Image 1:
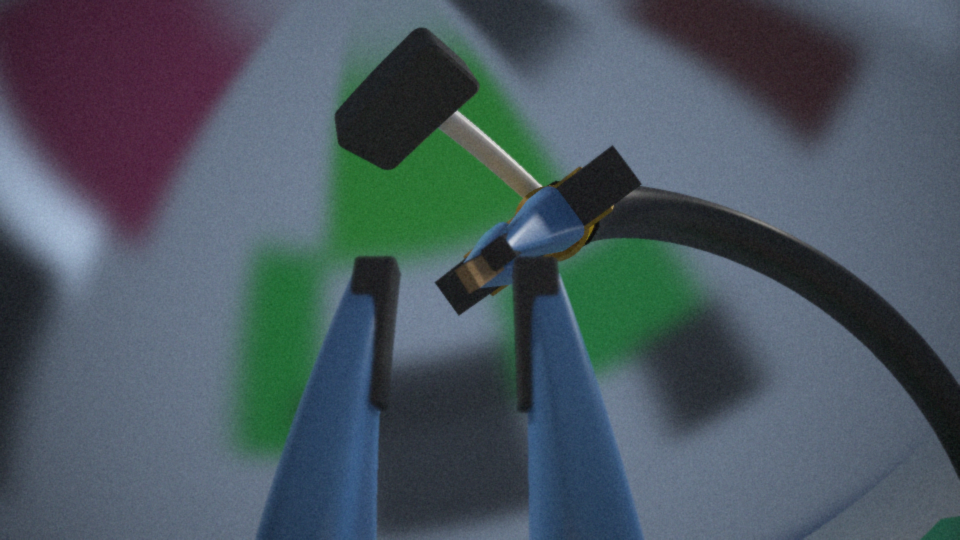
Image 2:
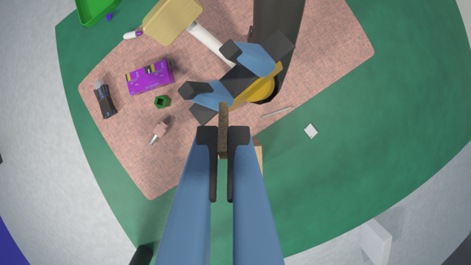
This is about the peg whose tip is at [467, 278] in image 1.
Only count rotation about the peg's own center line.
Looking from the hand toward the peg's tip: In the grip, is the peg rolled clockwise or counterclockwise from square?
Counterclockwise
